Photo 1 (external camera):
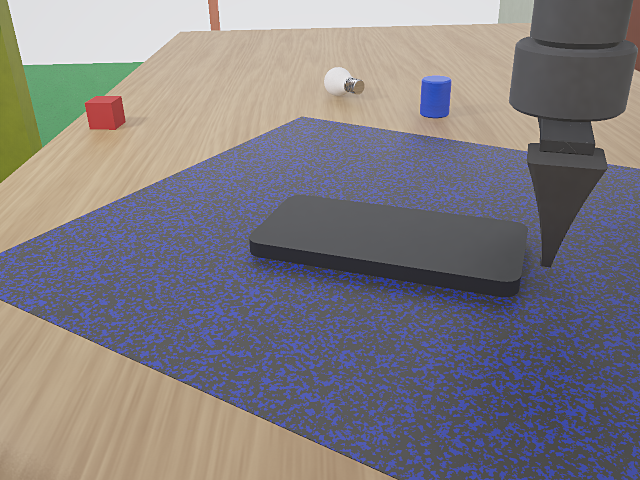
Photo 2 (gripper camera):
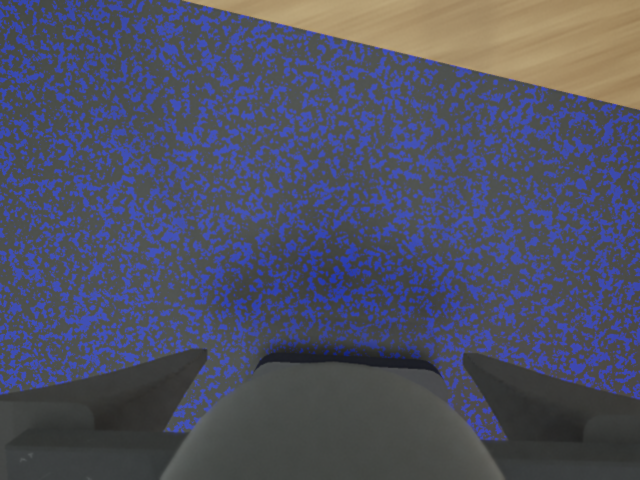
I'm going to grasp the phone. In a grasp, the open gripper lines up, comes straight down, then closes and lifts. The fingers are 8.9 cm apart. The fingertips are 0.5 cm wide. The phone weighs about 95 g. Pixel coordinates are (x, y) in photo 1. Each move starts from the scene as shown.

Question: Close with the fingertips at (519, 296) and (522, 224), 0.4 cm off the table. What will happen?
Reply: It slips out as the fingers close.

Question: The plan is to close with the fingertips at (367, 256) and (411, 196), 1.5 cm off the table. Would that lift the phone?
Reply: No.

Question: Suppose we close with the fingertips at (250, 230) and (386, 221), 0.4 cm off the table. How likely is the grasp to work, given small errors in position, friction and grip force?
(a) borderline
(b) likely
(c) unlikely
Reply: c

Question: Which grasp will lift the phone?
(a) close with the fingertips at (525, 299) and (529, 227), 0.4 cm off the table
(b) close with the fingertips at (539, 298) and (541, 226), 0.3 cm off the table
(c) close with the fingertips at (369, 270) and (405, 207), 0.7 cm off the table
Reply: (c)

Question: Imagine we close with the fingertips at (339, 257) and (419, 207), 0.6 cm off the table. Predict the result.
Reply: A finger hits the phone on the way in.
